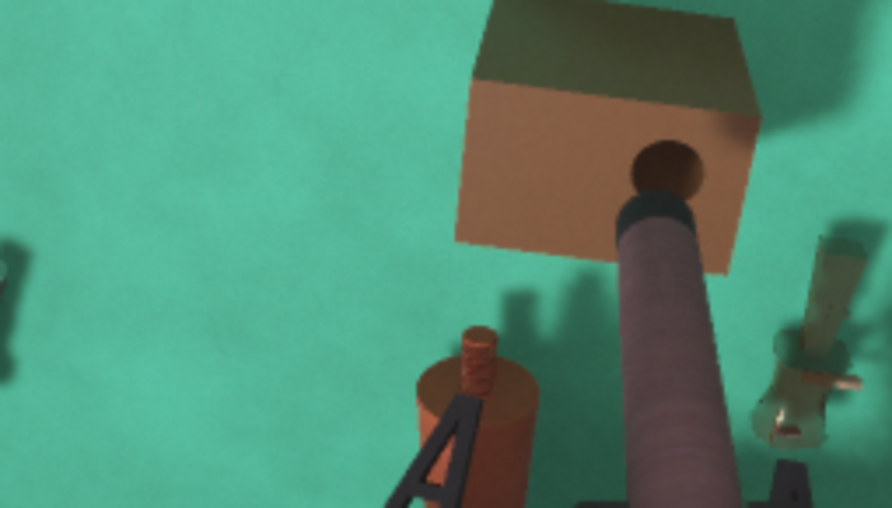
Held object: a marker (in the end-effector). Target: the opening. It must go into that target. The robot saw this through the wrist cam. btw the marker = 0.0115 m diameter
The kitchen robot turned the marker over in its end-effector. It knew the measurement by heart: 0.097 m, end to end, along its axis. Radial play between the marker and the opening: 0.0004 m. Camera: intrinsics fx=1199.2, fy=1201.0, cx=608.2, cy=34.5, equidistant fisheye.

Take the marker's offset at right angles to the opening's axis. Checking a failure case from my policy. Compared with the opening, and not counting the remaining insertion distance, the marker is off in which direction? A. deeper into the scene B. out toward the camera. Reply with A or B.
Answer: B

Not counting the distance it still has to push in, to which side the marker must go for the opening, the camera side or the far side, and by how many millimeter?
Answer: To the far side, 5 mm.

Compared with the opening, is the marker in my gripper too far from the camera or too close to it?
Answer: It's too close to the camera.

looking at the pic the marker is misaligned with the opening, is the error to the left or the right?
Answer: to the left

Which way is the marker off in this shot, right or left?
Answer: It's off to the left.

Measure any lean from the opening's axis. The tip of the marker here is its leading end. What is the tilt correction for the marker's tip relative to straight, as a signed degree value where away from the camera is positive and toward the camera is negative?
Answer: -2°

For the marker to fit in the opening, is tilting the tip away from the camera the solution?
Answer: No

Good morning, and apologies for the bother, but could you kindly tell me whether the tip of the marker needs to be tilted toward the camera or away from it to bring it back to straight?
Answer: Toward
